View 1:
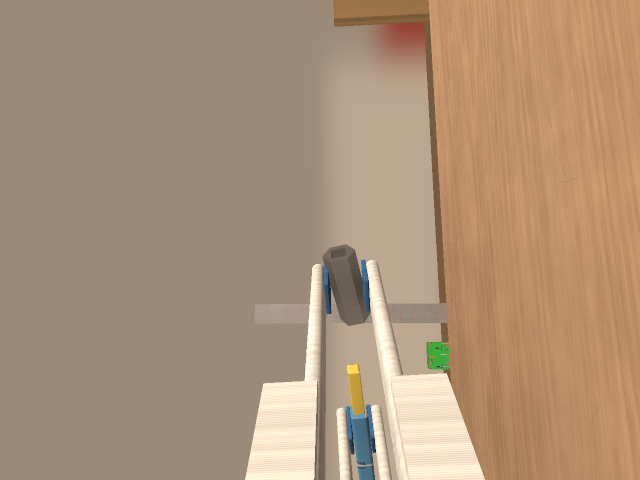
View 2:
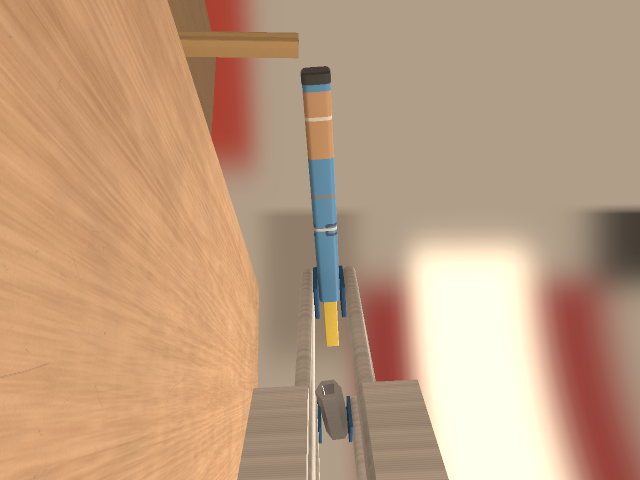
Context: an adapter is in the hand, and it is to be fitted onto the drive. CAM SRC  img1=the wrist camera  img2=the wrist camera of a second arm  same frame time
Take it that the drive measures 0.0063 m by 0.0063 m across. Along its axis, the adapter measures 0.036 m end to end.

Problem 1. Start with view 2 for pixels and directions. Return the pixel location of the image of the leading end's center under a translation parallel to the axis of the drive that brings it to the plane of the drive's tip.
(324, 346)

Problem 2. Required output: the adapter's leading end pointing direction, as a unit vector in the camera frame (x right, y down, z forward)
[-0.19, -0.84, -0.51]

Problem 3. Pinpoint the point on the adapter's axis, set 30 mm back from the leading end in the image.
(336, 423)

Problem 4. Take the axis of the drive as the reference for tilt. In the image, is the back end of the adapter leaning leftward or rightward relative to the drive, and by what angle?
Rightward, 7°

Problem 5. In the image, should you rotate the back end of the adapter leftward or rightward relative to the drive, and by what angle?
Leftward, 7°

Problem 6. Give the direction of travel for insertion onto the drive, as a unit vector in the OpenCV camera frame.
[-0.07, -0.83, -0.56]

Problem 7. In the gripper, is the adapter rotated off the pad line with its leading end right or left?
left

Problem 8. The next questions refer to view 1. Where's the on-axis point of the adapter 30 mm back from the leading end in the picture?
(341, 264)

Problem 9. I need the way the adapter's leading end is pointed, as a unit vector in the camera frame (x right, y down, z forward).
[0.25, 0.84, 0.47]

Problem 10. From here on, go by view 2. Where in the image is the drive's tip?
(332, 342)

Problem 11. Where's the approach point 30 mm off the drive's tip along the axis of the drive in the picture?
(334, 380)

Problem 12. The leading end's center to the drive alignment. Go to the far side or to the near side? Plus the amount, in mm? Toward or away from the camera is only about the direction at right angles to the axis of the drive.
far side, 2.1 mm

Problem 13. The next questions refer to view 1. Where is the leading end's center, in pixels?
(355, 316)

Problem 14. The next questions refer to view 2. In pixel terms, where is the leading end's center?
(327, 389)

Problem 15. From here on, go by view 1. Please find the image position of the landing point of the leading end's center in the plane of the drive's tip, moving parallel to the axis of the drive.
(361, 370)

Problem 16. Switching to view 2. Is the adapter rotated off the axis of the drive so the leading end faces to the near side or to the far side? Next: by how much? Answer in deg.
far side, 3°

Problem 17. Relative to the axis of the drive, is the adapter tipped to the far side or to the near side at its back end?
near side

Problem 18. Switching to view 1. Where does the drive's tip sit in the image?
(353, 367)

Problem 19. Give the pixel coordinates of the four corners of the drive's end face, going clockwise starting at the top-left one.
(348, 364), (358, 363), (358, 371), (348, 371)
